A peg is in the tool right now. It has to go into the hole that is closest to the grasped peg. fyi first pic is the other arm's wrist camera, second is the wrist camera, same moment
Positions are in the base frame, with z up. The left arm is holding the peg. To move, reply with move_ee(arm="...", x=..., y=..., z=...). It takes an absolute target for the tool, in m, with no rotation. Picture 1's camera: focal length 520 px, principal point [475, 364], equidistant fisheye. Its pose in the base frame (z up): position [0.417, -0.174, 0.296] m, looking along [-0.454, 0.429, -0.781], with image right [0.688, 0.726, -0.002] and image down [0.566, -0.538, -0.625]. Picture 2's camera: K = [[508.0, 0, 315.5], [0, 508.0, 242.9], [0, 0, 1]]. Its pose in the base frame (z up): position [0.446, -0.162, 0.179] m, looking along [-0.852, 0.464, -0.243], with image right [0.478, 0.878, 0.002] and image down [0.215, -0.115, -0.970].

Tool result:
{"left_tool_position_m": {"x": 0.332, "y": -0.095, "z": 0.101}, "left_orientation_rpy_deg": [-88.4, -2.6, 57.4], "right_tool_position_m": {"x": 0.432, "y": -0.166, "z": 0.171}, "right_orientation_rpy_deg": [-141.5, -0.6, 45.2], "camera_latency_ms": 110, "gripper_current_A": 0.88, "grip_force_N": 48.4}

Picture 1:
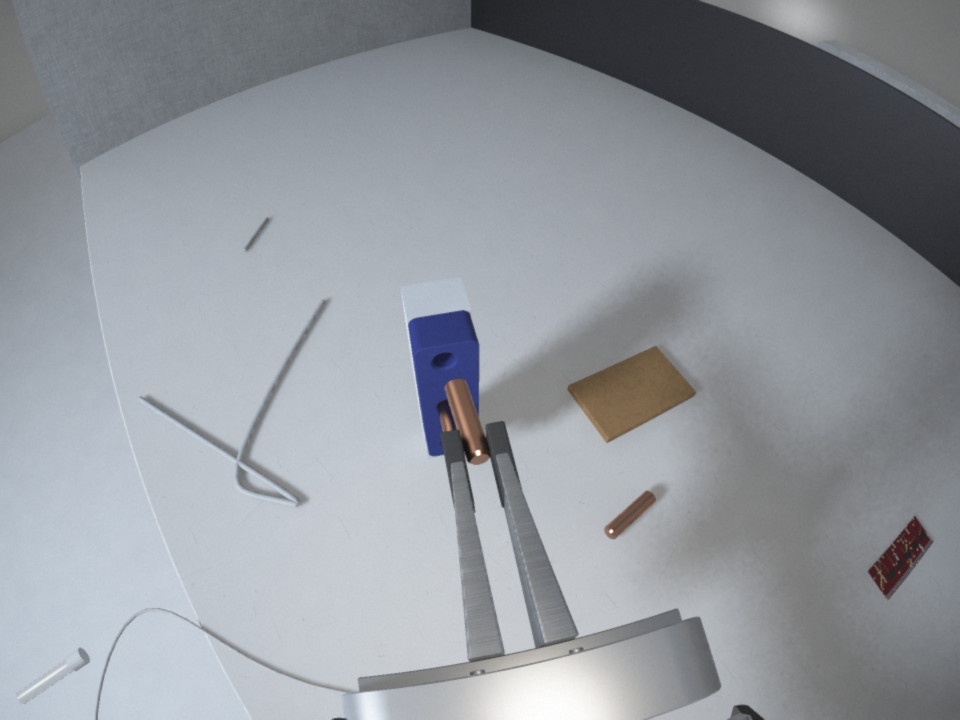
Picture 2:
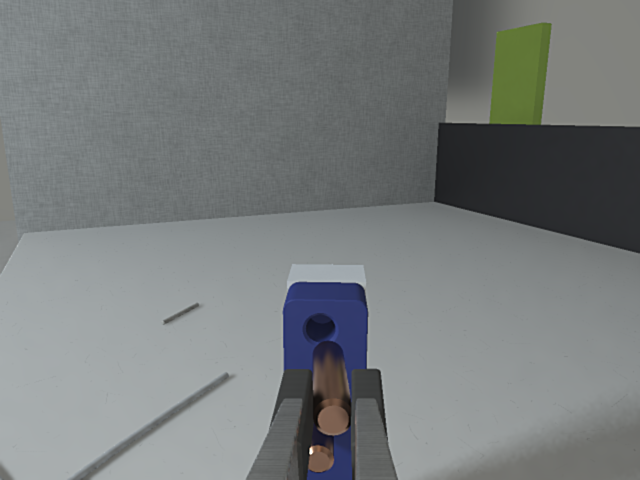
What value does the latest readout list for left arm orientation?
[-88.4, -2.6, 57.4]
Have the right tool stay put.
move_ee(arm="right", x=0.432, y=-0.166, z=0.171)
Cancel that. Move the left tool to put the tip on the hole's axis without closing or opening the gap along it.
move_ee(arm="left", x=0.330, y=-0.098, z=0.105)
